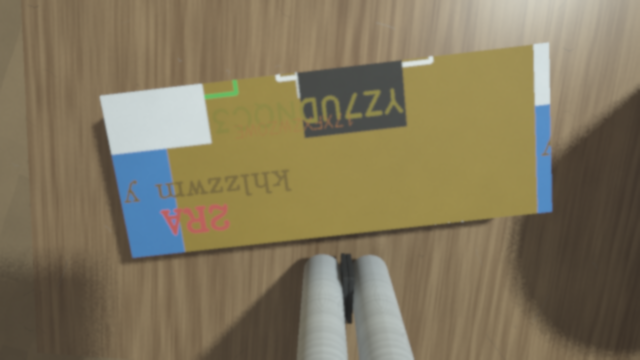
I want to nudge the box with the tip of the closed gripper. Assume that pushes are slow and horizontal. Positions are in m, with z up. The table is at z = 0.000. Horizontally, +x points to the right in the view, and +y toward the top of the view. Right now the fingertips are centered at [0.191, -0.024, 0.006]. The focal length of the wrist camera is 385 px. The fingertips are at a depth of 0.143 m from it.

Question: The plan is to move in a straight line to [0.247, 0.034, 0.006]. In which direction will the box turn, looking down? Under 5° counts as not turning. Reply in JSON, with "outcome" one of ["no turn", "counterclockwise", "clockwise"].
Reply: {"outcome": "counterclockwise"}

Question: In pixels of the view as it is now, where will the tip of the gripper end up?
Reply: [507, 114]
